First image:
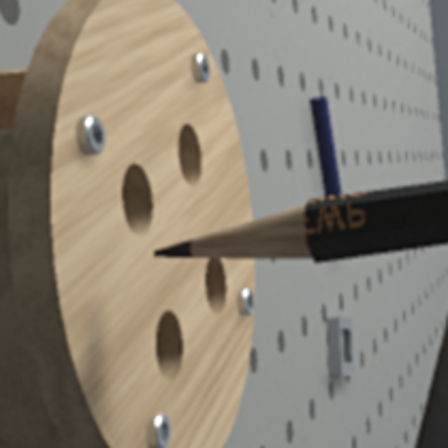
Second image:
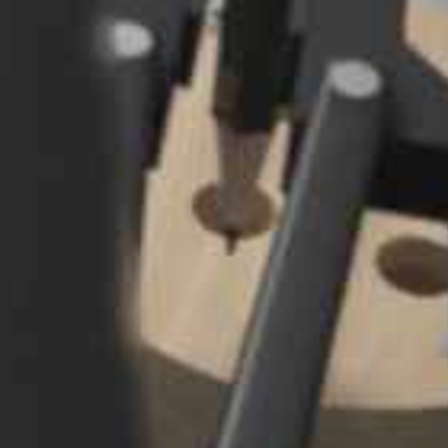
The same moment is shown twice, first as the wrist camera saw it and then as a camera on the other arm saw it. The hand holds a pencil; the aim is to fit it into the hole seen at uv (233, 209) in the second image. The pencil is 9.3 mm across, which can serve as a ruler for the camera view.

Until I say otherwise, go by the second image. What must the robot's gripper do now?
Swing the pencil's tail end 3.8 deg towards the camera, pivoting on its leading end. Move the pencil 15.8 mm away from the camera. Then guide it straight in.
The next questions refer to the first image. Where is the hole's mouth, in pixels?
(138, 199)
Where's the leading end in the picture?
(154, 254)
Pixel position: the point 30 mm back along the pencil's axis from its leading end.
(370, 223)
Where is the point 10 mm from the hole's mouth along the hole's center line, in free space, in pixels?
(203, 193)
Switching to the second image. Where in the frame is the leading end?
(229, 253)
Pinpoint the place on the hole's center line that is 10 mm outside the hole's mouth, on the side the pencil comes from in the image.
(242, 152)
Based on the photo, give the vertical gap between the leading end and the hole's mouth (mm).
7.3 mm
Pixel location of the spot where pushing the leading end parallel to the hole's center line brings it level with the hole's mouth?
(223, 295)
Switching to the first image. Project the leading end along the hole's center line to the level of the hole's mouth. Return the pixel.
(101, 258)
